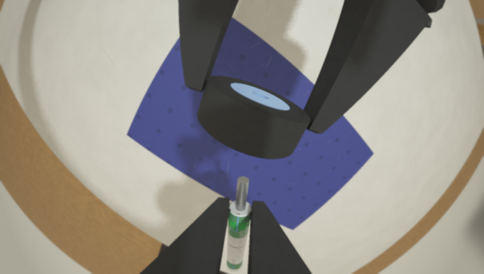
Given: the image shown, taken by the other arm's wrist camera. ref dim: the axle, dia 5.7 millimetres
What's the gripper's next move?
Swing the held wheel's rear end 16° to the left, pivoting on its leading end. Shift the held wheel 0.6 mm to the right and 1.2 mm further from the camera. Then slide it straight on.
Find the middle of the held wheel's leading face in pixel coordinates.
(247, 128)
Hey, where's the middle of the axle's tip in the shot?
(243, 179)
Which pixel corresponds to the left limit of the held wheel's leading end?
(199, 110)
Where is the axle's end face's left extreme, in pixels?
(237, 179)
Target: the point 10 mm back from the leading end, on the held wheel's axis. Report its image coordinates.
(256, 106)
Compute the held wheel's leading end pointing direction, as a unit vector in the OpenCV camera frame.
[-0.34, 0.83, 0.44]
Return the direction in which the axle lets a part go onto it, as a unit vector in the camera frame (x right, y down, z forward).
[-0.08, 0.90, 0.42]
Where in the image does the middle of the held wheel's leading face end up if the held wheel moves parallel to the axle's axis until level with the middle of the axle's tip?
(242, 181)
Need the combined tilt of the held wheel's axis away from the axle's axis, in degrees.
16
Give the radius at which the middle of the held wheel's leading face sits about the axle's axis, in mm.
1.3
